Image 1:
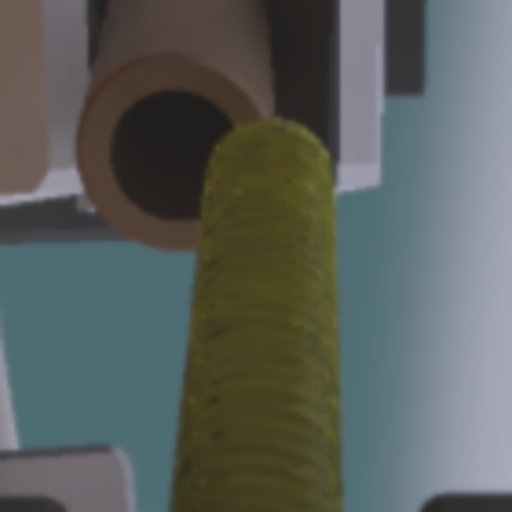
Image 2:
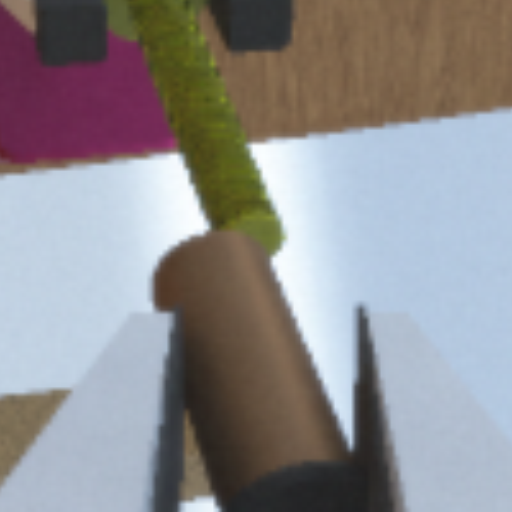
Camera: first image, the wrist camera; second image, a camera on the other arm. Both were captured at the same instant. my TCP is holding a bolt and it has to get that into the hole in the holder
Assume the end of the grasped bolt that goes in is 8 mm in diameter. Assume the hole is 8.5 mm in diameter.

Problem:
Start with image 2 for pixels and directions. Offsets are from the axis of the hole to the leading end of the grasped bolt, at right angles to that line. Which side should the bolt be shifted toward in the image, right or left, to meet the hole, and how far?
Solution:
Left, 5.3 mm

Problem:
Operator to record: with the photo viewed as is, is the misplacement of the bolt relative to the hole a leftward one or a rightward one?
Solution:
Rightward

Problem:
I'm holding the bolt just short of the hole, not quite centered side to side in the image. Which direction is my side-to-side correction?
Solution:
Leftward.

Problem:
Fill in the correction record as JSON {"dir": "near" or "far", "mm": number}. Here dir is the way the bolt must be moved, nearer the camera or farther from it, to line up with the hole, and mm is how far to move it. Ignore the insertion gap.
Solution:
{"dir": "near", "mm": 2.5}

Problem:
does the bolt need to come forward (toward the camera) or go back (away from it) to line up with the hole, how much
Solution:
forward, 2.5 mm

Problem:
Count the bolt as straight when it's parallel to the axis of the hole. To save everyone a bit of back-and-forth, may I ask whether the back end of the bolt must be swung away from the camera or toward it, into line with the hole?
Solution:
Away

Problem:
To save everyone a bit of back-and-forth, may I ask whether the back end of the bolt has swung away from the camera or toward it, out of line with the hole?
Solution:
Toward

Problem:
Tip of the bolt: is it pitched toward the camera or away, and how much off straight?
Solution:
Away, 6.8°
